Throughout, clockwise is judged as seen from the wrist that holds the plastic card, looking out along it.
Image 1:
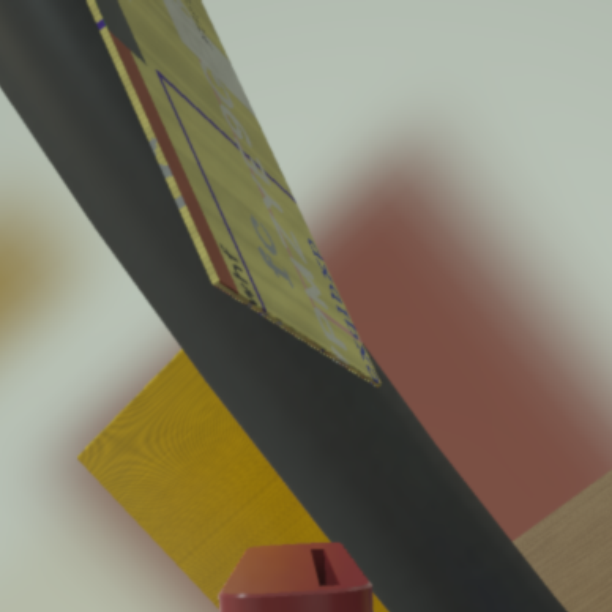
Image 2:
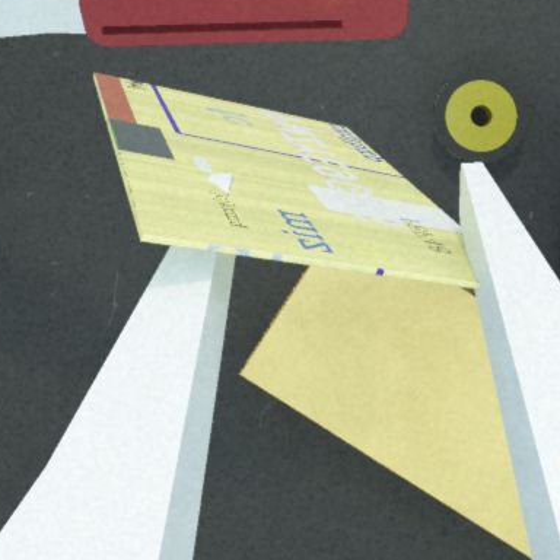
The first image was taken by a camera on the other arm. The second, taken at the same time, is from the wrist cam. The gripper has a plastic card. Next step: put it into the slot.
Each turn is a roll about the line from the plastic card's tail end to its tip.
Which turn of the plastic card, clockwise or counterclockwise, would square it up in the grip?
Counterclockwise

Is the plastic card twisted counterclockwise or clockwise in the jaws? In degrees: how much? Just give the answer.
Clockwise, 19°
